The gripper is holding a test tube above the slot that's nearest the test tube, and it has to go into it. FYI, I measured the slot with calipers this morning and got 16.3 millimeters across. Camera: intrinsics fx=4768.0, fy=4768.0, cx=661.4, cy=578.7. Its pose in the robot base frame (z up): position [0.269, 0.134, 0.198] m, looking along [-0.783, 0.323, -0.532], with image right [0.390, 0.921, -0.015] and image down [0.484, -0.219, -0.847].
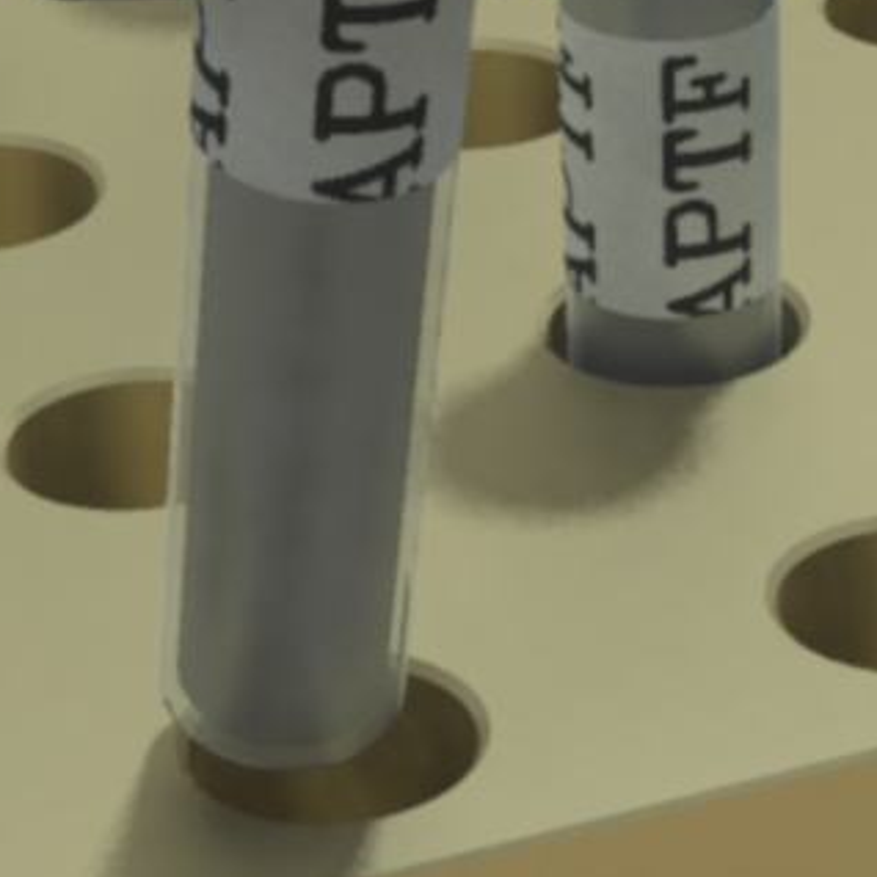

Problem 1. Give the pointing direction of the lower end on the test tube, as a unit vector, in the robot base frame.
[-0.16, -0.07, -0.98]

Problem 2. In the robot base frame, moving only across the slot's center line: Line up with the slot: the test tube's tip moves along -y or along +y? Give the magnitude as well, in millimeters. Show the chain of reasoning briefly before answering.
Move right ≈ 2.8 mm, along [0.30, 0.95, 0.00]
Move to the far side ≈ 0.0 mm, along [-0.95, 0.30, 0.00]
y: 2.8 × 0.95 + 0.0 × 0.3 = 2.7 mm
Answer: 2.7 mm +y

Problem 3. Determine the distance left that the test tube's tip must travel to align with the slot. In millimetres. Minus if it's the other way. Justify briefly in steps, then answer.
Lower end at (280, 695), slot at (332, 734)
Gap along the axis ≈ 2.8 mm
Pushed straight in, it lands at (283, 737)
Its miss has a component of 49.9 px left
Scale that way ≈ 18.09 px/mm
Offset = 49.9 / 18.09 = 2.8 mm
Answer: -2.8

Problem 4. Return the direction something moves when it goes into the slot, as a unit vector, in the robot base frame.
[0.00, 0.00, -1.00]

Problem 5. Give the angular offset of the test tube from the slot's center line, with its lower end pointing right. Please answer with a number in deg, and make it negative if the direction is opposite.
-6

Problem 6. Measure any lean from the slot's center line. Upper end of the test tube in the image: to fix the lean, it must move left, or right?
left

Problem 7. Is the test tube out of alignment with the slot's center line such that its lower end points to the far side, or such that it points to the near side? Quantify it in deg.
8° to the far side

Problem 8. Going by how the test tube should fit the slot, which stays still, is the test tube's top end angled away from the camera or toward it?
The top end is angled 8 degrees toward the camera.

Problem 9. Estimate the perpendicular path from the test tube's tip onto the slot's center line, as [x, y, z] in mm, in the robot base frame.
[0.8, 2.6, 0.0]

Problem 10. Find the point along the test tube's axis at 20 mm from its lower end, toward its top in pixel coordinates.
(303, 408)

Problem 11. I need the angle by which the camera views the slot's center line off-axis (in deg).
56

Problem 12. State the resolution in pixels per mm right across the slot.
18.1

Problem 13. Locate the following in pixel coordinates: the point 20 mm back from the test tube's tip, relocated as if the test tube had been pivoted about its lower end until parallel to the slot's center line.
(258, 380)
